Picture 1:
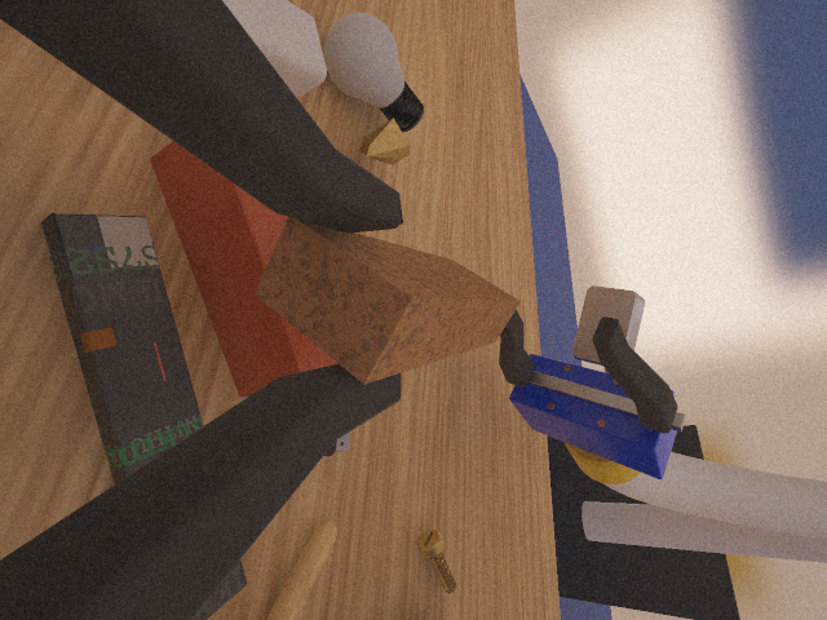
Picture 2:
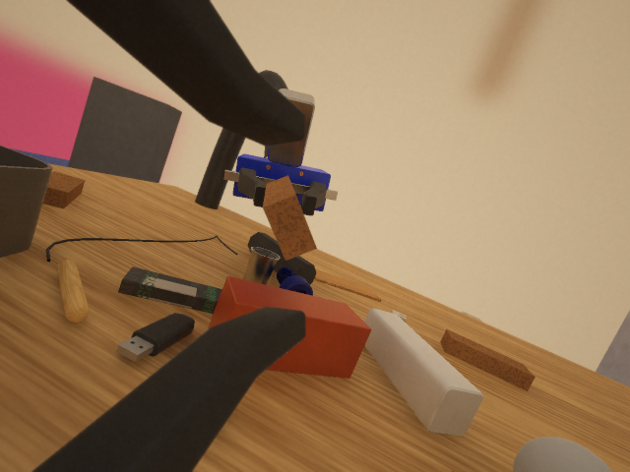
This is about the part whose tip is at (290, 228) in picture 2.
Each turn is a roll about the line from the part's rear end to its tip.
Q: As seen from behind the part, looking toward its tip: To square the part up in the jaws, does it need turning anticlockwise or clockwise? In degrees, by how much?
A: Anticlockwise, 32°
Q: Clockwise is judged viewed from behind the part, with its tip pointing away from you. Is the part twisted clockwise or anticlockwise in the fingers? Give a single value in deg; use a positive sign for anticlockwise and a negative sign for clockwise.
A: -32
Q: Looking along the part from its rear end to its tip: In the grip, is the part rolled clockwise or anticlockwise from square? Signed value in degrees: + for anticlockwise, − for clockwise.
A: -32
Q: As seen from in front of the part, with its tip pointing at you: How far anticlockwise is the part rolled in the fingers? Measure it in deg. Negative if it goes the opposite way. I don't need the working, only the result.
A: 32
